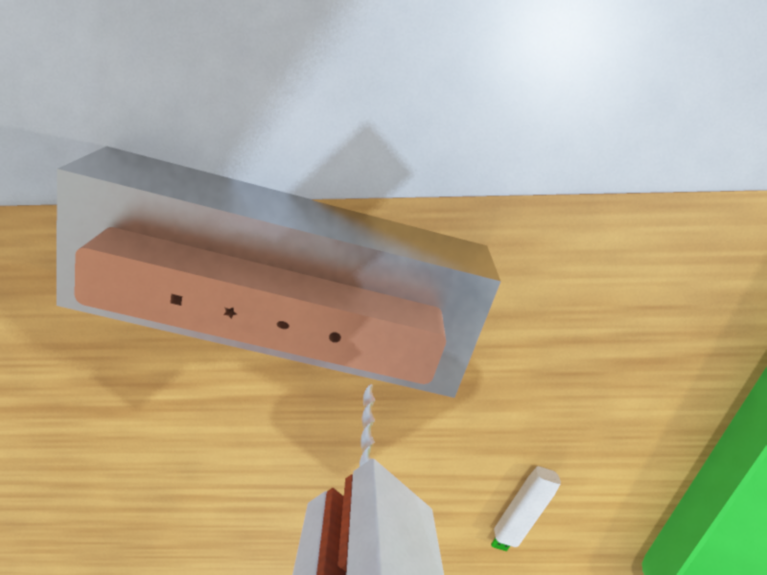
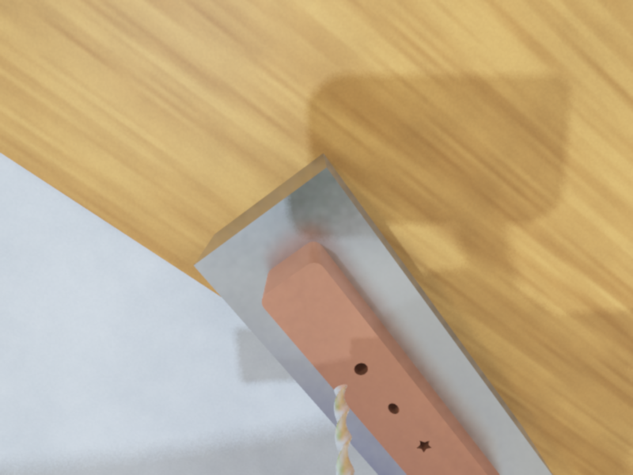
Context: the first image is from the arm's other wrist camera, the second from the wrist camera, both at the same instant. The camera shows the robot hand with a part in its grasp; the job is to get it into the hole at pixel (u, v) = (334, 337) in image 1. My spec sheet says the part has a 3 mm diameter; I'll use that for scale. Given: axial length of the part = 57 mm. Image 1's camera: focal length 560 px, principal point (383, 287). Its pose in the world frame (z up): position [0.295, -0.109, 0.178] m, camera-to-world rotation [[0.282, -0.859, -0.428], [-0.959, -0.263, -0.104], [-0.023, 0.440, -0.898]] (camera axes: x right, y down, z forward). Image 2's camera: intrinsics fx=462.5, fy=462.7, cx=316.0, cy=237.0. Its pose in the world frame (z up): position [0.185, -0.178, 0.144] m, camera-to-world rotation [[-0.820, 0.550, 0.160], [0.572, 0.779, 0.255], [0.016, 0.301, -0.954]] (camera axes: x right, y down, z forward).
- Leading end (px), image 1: (369, 388)
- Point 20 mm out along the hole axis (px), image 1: (326, 379)
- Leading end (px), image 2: (340, 388)
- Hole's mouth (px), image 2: (361, 369)
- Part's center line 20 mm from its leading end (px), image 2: (344, 463)
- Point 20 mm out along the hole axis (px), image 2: (371, 423)
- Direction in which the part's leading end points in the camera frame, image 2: [0.02, -0.30, 0.95]
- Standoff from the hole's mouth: 1.99 cm
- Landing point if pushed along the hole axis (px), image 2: (335, 338)
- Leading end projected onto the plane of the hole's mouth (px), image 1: (372, 346)

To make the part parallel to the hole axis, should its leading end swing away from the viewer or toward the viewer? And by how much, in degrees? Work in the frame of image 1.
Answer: Toward, 1 degree

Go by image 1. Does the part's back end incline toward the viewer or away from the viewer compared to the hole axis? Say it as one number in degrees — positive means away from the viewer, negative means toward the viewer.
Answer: -1

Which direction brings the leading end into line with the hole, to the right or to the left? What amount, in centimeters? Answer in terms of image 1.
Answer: Left, 1.08 cm

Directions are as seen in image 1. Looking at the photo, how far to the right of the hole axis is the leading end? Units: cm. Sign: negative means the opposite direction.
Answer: 1.08

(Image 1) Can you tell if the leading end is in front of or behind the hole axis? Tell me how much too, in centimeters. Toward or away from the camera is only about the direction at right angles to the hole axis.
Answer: Behind, 0.12 cm

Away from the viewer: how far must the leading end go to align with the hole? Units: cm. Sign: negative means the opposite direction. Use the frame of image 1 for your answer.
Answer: -0.12

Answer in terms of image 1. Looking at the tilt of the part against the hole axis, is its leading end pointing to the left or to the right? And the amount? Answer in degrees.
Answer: Left, 1 degree

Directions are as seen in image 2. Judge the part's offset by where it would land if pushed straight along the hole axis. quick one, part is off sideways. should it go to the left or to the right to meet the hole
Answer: to the right

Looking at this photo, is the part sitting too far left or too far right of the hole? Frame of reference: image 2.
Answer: It's sitting too far left.
